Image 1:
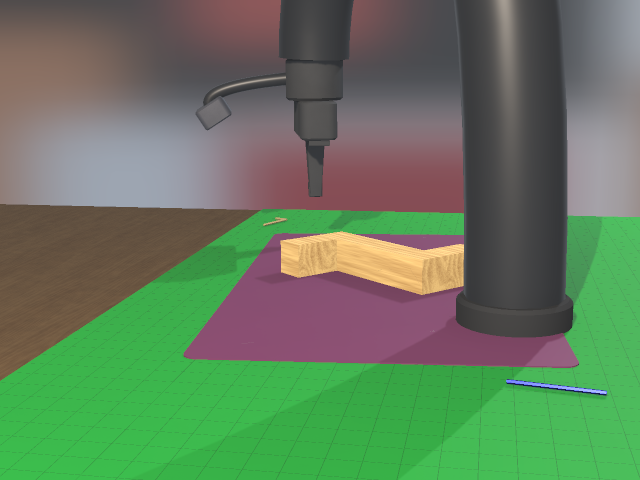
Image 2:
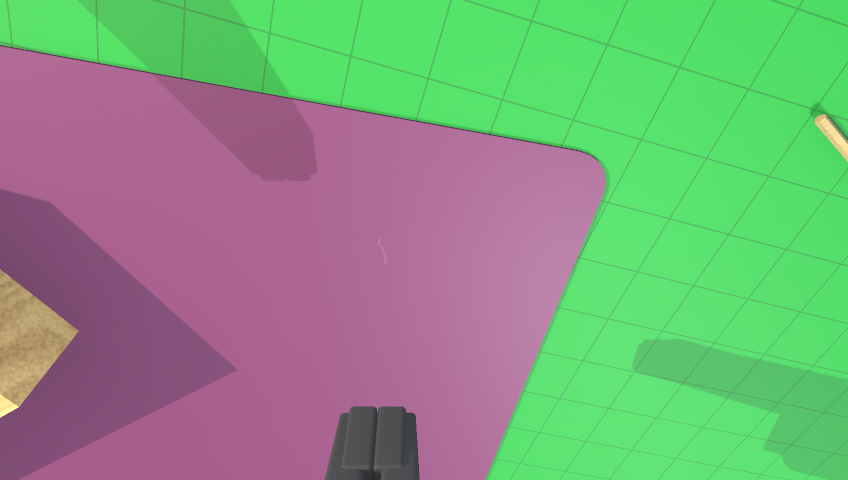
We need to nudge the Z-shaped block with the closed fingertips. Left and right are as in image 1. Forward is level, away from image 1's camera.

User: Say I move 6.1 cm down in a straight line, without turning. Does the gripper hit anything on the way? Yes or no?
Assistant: Yes
